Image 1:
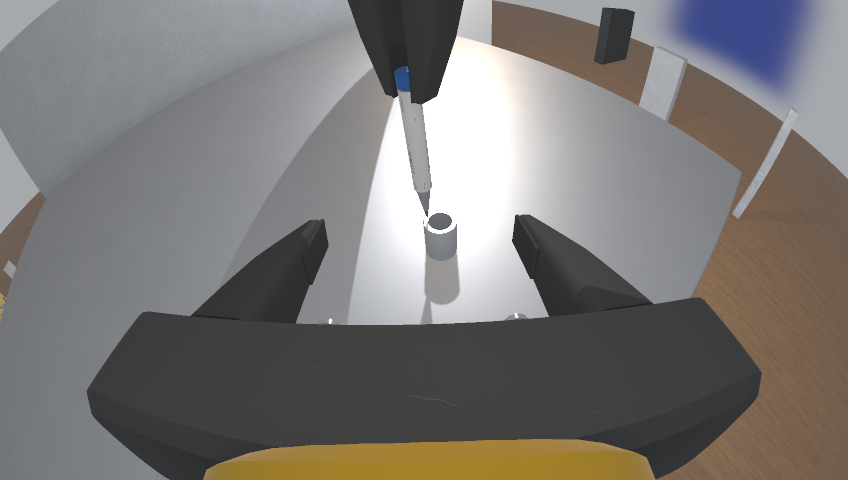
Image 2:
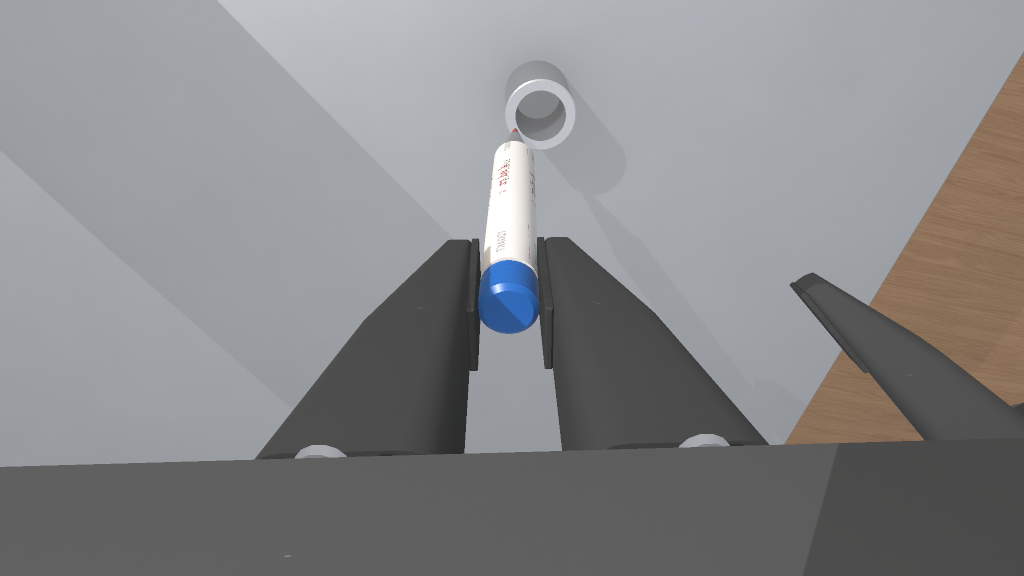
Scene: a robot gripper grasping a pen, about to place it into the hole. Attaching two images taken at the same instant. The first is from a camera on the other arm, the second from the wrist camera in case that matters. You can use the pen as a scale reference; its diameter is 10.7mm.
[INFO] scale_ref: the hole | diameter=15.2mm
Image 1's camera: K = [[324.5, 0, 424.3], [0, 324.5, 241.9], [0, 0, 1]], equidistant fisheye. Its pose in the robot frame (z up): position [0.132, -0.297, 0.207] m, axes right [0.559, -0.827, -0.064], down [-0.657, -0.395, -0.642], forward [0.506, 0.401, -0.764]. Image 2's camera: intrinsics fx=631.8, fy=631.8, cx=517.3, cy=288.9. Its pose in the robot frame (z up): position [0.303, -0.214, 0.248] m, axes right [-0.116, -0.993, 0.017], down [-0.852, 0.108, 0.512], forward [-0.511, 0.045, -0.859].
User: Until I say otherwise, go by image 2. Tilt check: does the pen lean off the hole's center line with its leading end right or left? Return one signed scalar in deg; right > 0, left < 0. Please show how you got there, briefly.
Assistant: Leading end at x=515, y=129
50 mm back along its center line: x=512, y=199
If it were straight, that would be at x=518, y=193
The difference has a component of 6.3 px left
At about 4.31 px/mm, that's 6.3 / 4.31 = 1.5 mm
Its back end leans asin(1.5 / 50) = 2° that way, so its leading end points right
Answer: 2
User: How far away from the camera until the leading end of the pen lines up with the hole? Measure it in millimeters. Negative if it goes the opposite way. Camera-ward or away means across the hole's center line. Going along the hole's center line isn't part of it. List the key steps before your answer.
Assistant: Image 2: leading end at x=515, y=129, hole at x=540, y=116
Image 1: leading end at x=427, y=216, hole at x=440, y=221
Let g be the gap along the axis, d the offset away from image 2's camera, and s the offset to the right in image 2
s ≈ -8.0 mm
In image 2 it looks 2.5 mm out along the axis: 0.27 g + 0.96 d + 0.07 s = 2.5
In image 1 it looks 3.3 mm out along the axis: 0.69 g - 0.6 d - 0.41 s = 3.3
Solving: g = 2.3 mm, d = 2.6 mm
Answer: -2.6
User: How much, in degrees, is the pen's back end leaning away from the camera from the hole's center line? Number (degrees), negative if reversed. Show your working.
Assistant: Leading end at x=515, y=129
50 mm back along its center line: x=512, y=199
If it were straight, that would be at x=518, y=193
The difference has a component of 5.4 px away from the camera
At about 4.03 px/mm, that's 5.4 / 4.03 = 1.3 mm
Its back end leans asin(1.3 / 50) = 1° that way, so its leading end points toward the camera
Answer: 1
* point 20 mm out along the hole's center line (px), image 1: x=439, y=197
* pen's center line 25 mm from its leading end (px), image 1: x=422, y=186
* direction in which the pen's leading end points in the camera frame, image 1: [0.10, 0.64, 0.76]
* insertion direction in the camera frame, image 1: [0.06, 0.64, 0.76]
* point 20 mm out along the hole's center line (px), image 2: x=544, y=136
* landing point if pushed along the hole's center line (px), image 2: x=515, y=127
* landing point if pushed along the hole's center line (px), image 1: x=427, y=218
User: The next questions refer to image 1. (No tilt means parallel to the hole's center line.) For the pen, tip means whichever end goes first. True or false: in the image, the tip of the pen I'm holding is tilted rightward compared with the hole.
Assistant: True
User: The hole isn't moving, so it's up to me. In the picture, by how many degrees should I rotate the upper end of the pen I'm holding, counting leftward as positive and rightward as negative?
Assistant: -2°
